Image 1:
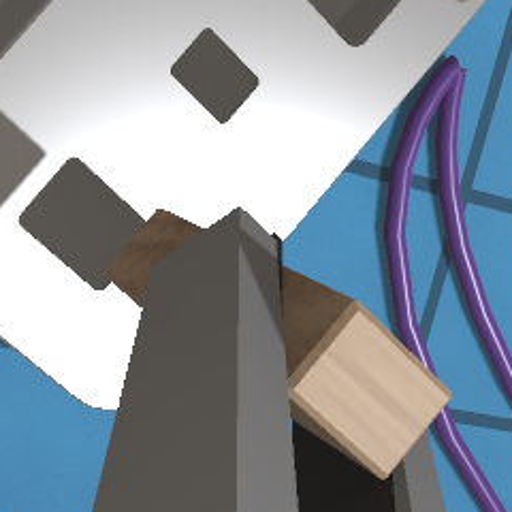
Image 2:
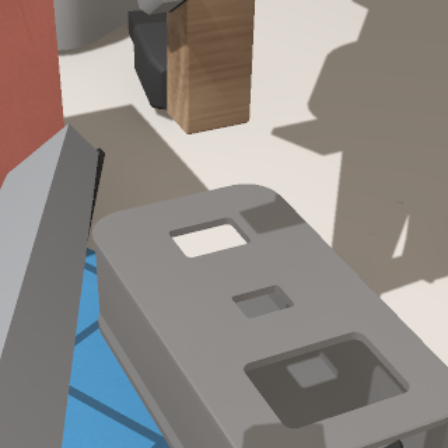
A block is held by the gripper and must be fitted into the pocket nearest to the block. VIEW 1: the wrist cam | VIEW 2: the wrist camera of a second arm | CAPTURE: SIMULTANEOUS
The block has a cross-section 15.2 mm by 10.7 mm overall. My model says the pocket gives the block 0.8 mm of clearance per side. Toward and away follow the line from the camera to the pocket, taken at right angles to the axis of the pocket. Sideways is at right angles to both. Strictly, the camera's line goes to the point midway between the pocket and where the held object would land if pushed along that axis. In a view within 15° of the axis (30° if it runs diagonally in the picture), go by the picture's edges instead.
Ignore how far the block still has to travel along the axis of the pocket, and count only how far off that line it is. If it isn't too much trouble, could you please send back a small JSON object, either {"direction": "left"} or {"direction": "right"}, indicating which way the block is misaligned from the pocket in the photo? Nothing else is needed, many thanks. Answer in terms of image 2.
{"direction": "left"}
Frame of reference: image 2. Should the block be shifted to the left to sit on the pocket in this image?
No
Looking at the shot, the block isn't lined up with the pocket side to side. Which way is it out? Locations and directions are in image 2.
Left
